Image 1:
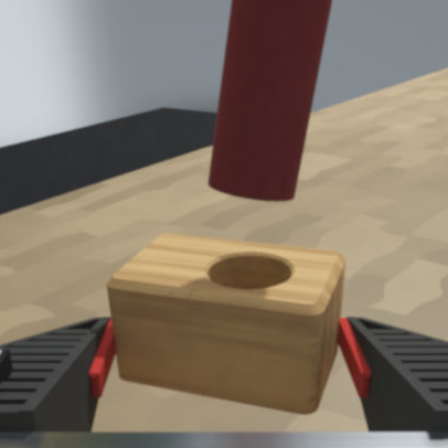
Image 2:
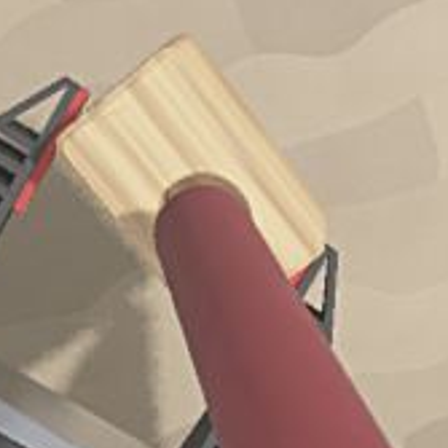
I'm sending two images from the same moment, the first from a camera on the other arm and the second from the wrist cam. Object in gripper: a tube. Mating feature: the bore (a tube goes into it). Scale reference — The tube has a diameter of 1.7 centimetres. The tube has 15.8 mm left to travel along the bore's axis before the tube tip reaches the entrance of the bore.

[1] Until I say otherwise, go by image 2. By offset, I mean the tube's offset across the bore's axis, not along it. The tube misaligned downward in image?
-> No
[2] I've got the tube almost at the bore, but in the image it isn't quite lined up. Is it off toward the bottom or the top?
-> top
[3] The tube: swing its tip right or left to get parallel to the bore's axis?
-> Right
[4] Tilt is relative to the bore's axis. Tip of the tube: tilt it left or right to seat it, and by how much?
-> Right by 11°
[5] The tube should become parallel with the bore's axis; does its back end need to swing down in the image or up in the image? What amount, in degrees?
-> Up, 1°
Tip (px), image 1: [251, 190]
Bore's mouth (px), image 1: [249, 269]
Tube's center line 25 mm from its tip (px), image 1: [274, 48]
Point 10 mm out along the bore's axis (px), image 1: [249, 222]
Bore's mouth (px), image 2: [202, 223]
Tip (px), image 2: [203, 235]
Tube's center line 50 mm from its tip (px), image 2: [242, 319]
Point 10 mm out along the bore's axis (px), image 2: [197, 236]
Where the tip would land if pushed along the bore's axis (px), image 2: [211, 215]
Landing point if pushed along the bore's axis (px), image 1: [251, 265]
